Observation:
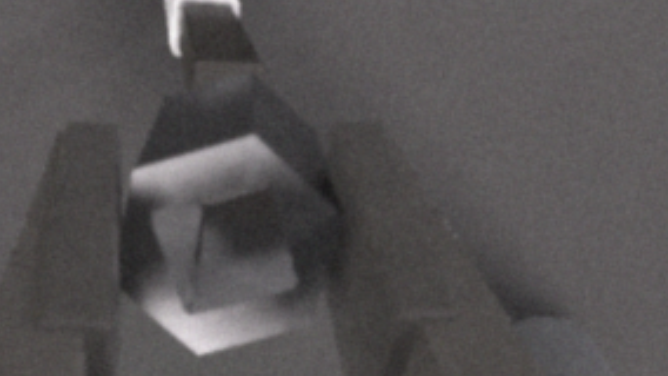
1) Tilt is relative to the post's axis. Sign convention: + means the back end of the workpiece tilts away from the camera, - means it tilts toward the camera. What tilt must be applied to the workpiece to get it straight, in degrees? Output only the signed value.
+7

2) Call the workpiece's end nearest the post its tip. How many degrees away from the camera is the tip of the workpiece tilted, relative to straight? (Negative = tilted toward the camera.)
7°

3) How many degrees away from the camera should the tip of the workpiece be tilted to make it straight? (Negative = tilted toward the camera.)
-7°

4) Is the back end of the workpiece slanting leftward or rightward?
It slants leftward.

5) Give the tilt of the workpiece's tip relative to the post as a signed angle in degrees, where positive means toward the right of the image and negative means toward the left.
+5°

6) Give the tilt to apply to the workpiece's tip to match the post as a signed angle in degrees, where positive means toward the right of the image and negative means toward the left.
-5°

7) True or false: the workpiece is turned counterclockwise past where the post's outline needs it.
True

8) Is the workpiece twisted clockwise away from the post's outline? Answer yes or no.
No

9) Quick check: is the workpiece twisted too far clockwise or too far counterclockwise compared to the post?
counterclockwise

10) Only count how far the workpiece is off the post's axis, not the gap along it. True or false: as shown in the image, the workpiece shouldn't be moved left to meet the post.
True

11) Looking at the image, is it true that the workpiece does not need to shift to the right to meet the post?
No
